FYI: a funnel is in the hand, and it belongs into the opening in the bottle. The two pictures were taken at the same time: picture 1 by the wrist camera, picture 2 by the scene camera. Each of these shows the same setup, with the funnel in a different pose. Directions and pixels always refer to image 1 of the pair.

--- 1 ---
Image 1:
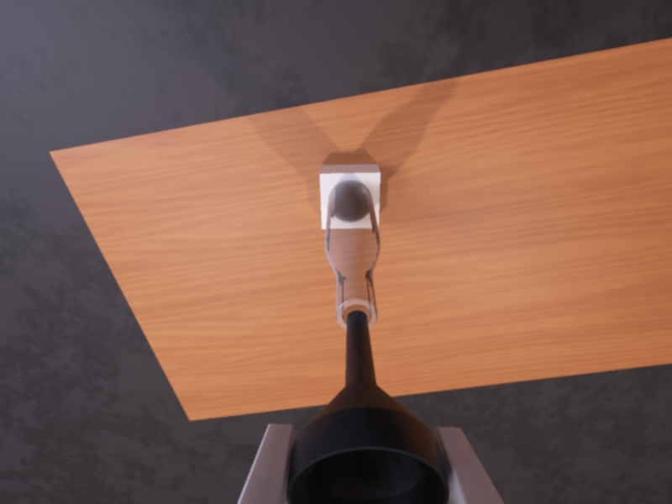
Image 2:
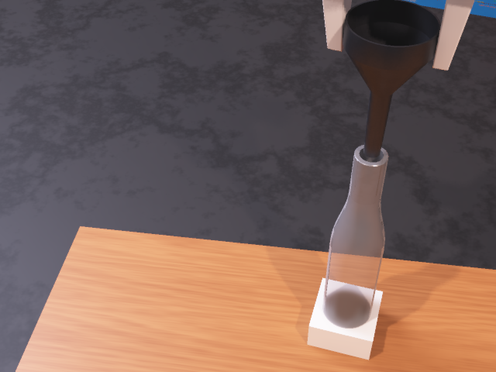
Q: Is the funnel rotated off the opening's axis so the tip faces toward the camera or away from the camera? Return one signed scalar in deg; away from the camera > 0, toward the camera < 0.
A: 0

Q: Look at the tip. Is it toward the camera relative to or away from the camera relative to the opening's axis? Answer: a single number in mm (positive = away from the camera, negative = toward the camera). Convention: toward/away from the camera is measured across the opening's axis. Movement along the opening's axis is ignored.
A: 0.0

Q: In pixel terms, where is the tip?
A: (357, 318)

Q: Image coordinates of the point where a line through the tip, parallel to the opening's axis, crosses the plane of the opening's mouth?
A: (356, 316)

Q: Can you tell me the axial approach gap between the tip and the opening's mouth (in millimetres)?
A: 1.3 mm

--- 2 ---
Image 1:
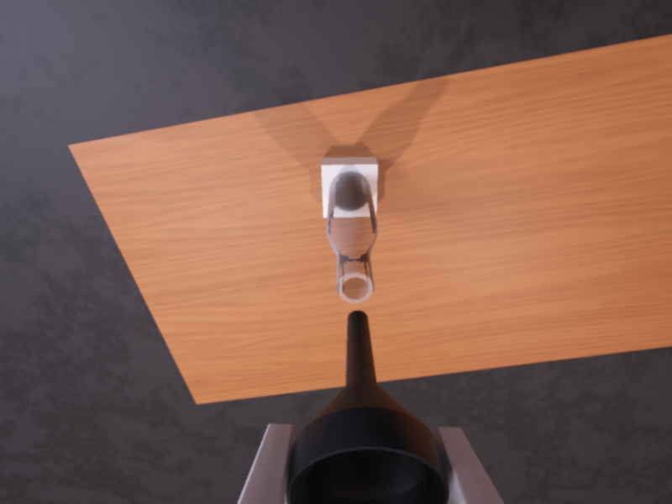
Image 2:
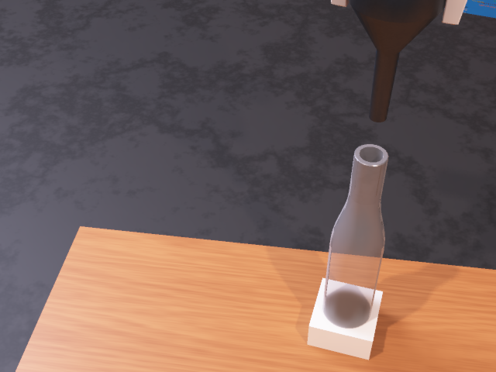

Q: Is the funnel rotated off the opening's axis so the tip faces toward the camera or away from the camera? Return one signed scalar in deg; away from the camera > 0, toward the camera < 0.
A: 0

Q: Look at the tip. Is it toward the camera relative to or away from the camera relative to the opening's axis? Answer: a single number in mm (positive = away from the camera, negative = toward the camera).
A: -0.6

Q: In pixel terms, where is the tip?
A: (357, 318)

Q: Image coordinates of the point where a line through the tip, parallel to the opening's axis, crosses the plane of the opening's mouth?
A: (355, 287)

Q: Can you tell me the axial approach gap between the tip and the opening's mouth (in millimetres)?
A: 20.9 mm

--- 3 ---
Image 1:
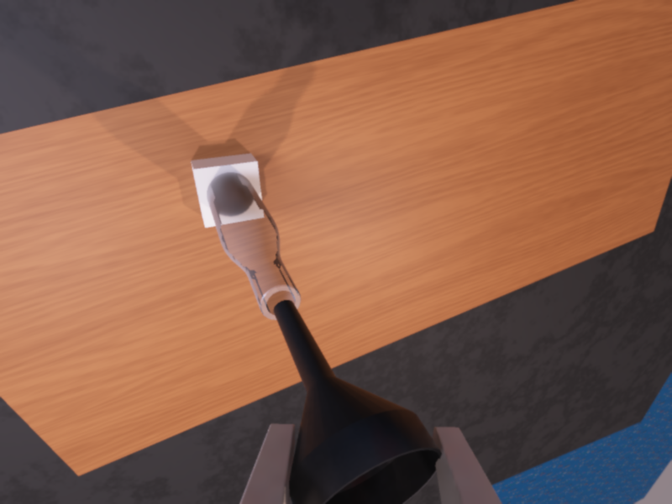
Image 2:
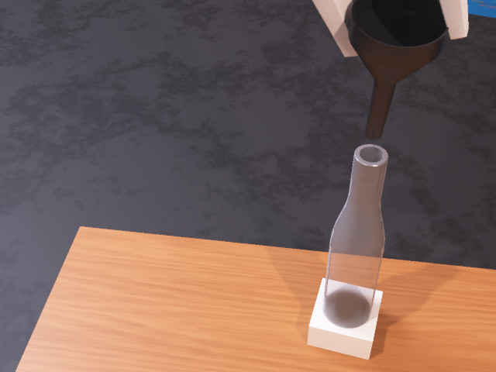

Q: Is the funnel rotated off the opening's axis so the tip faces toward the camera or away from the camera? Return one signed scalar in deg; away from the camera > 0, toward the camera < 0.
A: -9

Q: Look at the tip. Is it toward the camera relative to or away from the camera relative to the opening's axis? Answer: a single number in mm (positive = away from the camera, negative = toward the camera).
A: -4.2

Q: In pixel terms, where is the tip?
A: (283, 308)

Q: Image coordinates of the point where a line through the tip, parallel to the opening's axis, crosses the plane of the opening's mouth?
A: (277, 294)

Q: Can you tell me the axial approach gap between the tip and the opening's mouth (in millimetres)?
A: 8.6 mm

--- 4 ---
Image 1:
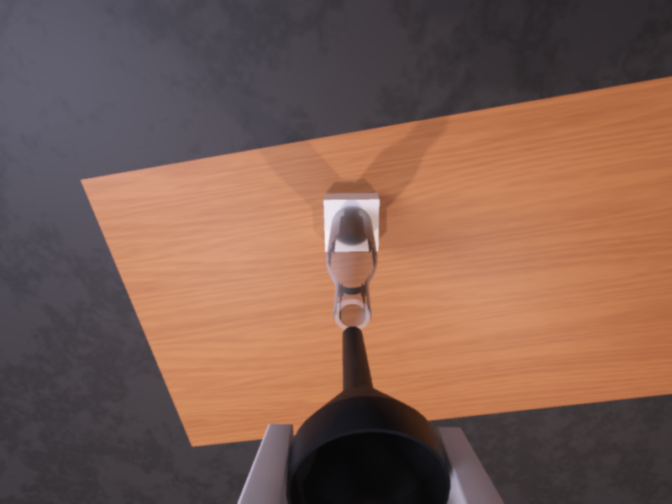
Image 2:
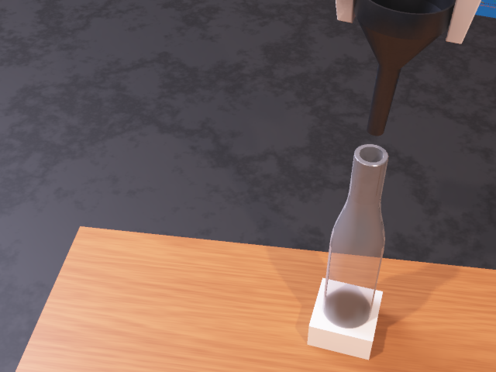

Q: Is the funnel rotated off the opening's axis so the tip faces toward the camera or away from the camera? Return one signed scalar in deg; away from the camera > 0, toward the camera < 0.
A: 2

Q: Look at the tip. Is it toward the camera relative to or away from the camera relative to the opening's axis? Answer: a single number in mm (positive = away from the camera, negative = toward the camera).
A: 0.0

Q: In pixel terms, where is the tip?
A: (352, 335)

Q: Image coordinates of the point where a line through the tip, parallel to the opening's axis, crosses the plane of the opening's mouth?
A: (352, 315)

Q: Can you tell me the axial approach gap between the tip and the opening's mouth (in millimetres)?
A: 13.9 mm
